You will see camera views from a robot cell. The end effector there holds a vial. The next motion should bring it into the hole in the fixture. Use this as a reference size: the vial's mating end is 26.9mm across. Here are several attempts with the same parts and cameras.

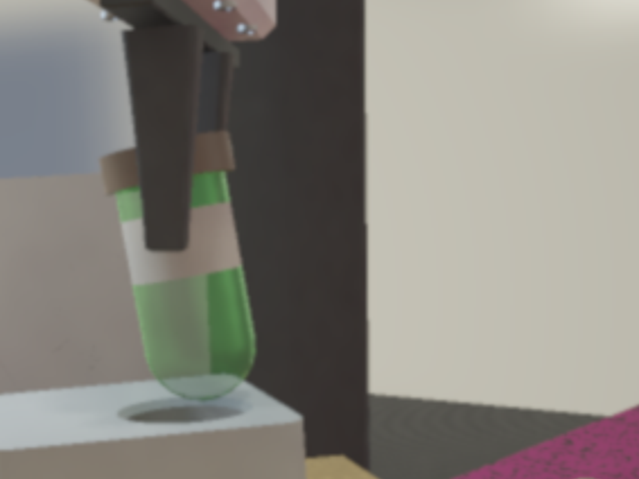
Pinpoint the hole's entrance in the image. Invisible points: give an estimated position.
(184, 409)

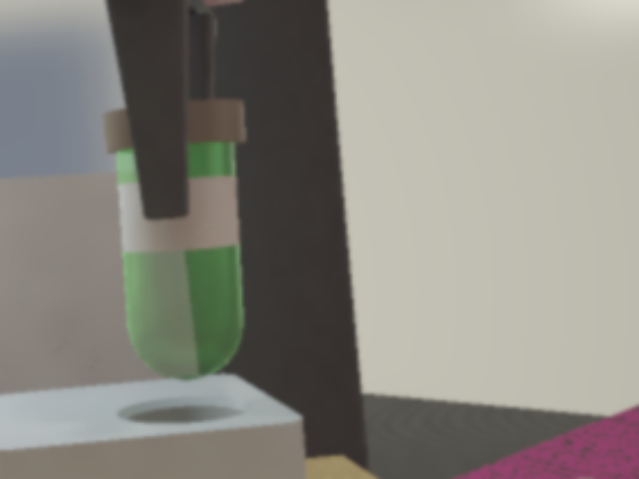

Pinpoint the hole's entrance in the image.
(184, 409)
